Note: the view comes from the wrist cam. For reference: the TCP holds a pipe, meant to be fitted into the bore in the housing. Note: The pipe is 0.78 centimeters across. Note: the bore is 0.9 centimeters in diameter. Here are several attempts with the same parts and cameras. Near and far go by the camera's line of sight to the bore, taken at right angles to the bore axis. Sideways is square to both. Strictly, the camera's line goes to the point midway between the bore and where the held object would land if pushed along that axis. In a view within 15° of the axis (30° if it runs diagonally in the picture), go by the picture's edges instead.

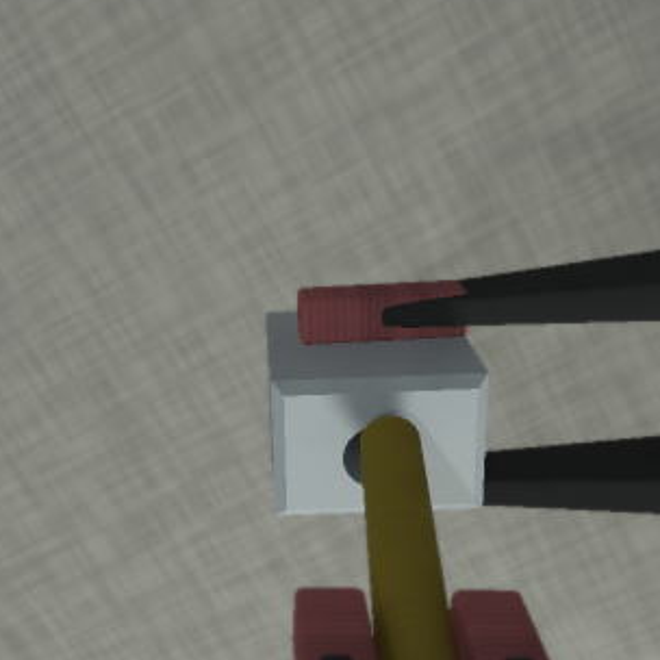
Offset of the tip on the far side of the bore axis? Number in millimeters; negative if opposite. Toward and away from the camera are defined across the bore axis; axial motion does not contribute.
-3.5

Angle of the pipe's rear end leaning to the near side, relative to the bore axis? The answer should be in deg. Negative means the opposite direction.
-5.9

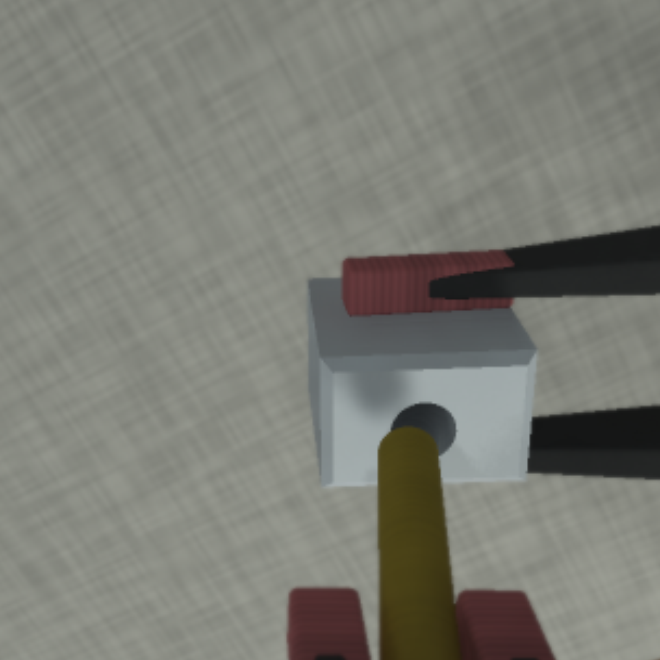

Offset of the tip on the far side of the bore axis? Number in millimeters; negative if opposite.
-1.2

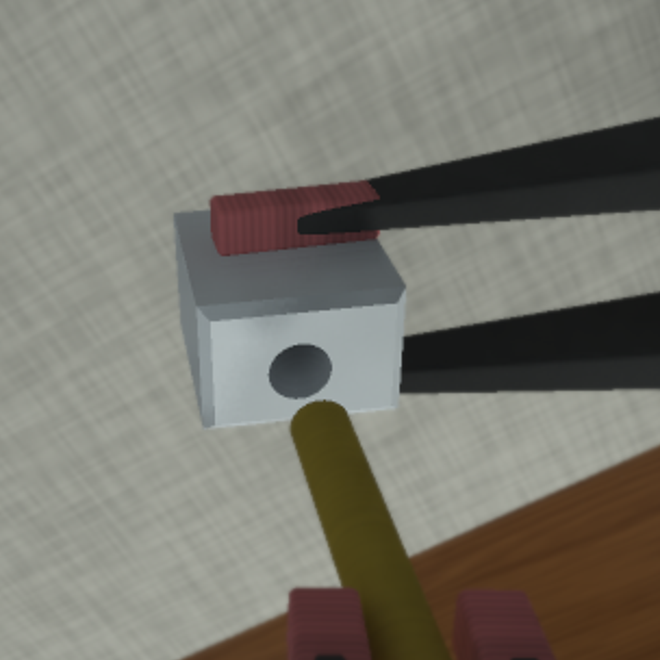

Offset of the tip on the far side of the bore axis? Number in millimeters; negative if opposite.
-0.1

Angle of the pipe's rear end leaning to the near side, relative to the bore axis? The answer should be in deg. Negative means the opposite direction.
0.0

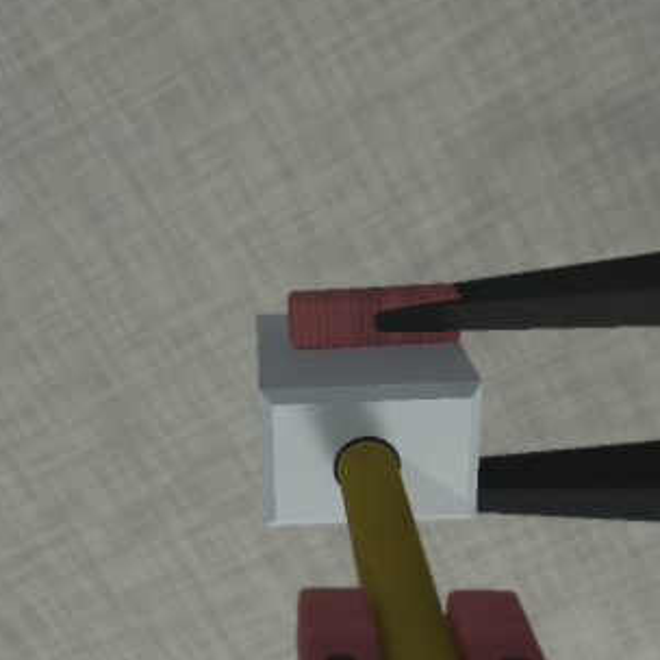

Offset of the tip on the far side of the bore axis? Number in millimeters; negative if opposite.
0.0

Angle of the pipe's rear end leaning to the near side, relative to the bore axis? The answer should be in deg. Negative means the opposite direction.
0.0

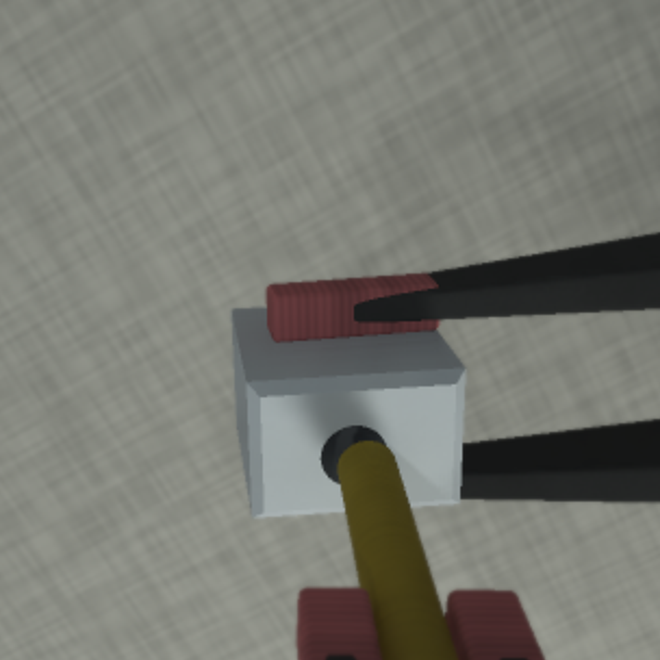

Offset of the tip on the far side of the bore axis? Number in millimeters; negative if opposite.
+1.4

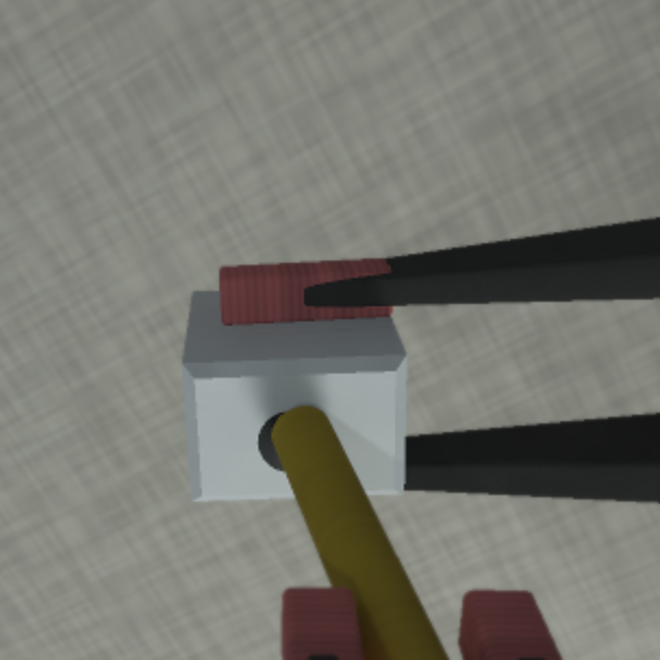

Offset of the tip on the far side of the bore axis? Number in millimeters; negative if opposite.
-1.9

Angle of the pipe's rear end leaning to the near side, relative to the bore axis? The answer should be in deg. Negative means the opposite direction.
-10.7
